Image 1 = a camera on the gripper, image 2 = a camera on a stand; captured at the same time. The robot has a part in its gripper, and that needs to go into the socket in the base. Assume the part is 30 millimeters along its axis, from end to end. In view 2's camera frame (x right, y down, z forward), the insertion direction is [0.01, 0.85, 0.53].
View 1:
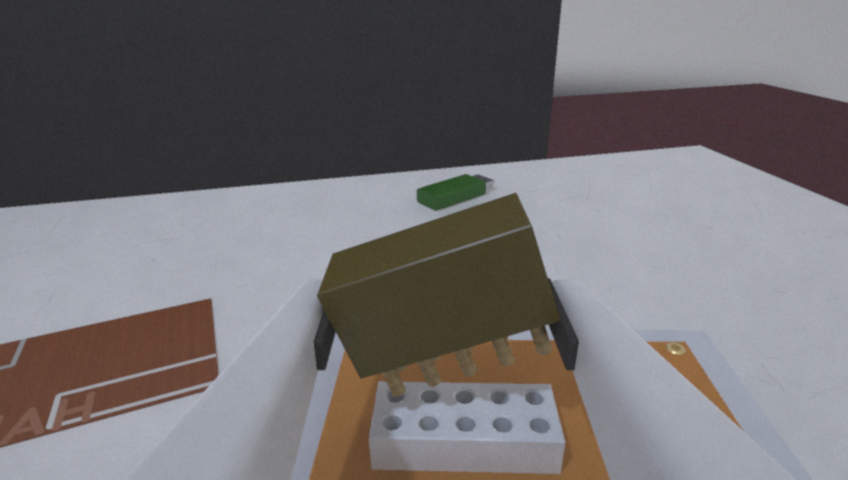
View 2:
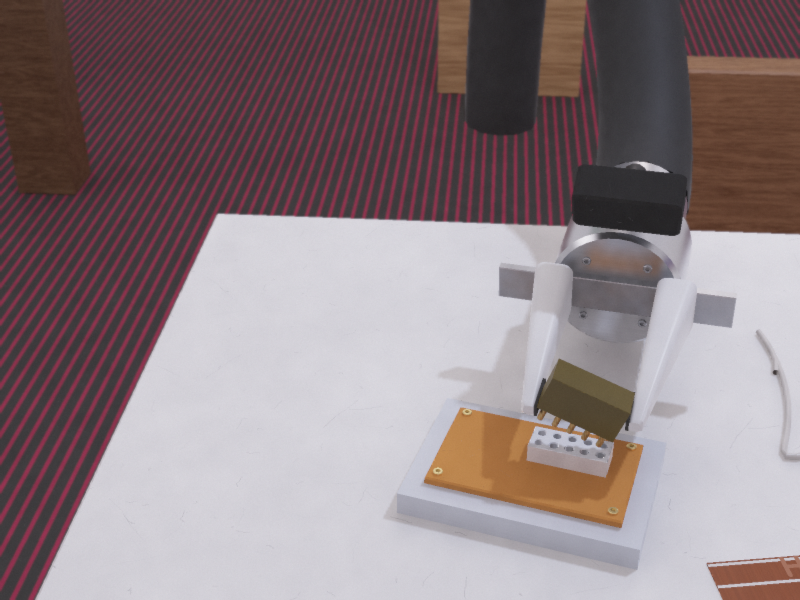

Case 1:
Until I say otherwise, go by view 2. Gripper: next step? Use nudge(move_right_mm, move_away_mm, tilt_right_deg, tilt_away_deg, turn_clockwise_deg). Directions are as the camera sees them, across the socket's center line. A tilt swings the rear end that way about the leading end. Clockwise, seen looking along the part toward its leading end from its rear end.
nudge(1.0, 2.0, -19, 5, 2)
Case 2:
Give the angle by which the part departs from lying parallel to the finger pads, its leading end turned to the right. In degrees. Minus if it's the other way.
-20.1
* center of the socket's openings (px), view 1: (464, 408)
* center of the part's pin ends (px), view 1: (468, 359)
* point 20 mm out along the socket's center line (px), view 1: (466, 337)
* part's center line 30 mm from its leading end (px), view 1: (421, 241)
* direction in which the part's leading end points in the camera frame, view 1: [0.34, 0.85, 0.40]
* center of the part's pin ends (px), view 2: (570, 426)
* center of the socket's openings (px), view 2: (570, 443)
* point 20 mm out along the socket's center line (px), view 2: (573, 412)
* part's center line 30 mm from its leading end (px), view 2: (594, 385)
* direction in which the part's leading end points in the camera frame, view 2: [-0.29, 0.73, 0.61]
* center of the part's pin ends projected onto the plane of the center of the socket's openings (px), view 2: (568, 445)
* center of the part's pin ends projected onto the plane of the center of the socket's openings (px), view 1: (467, 401)
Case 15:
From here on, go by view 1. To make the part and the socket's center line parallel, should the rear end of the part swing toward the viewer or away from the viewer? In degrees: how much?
toward, 0.5 deg
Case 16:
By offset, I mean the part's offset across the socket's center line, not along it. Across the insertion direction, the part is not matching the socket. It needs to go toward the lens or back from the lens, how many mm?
Toward the lens, 2.1 mm.
